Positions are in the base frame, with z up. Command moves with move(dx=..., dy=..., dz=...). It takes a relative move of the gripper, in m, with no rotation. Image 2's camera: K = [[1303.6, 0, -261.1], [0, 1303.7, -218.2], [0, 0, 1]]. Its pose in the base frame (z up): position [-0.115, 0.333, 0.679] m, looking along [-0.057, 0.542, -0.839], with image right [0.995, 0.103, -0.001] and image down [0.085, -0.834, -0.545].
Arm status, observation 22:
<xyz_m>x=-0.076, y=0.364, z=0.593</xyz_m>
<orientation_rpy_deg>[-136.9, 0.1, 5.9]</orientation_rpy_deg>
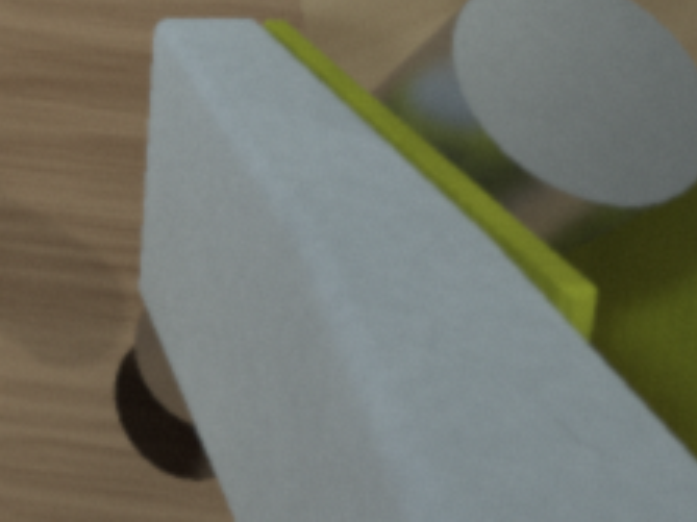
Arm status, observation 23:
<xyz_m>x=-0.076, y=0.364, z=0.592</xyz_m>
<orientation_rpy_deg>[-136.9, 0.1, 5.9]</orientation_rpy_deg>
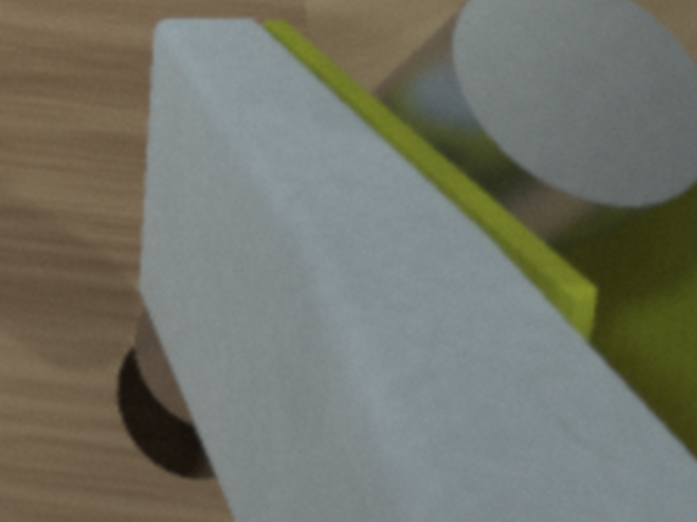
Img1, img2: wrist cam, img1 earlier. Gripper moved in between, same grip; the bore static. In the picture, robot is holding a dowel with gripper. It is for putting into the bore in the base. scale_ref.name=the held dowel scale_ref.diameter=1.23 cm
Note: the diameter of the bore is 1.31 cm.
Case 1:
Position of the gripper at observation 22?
x=-0.076, y=0.364, z=0.593
